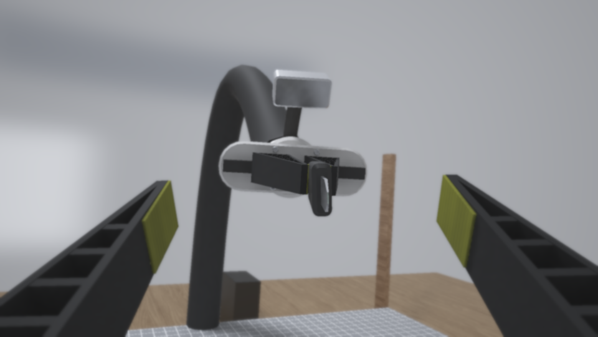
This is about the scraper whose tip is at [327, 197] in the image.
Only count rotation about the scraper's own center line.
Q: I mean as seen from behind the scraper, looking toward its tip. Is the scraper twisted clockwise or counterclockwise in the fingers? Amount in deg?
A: Clockwise, 5 degrees
